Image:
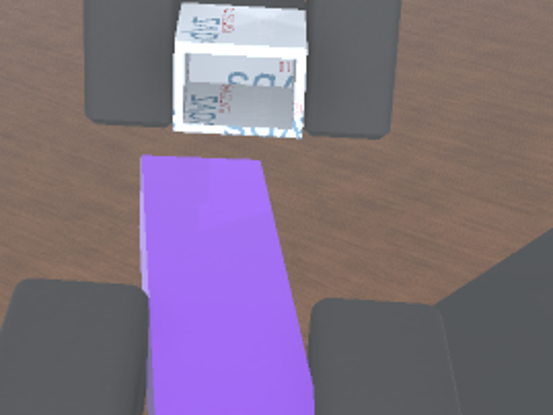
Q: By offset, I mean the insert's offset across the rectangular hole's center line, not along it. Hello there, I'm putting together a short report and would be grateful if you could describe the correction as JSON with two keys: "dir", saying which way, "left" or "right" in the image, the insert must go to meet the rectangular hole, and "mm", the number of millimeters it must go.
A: {"dir": "right", "mm": 4}
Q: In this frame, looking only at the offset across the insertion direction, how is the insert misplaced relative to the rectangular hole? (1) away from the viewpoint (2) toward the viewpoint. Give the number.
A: 1
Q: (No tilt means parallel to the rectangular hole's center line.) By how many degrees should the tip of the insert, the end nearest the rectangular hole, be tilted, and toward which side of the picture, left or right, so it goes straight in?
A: 5° to the right
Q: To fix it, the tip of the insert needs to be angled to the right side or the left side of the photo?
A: It needs to be angled to the right side.
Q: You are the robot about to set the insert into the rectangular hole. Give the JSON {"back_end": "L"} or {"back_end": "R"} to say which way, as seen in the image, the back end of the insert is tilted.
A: {"back_end": "R"}
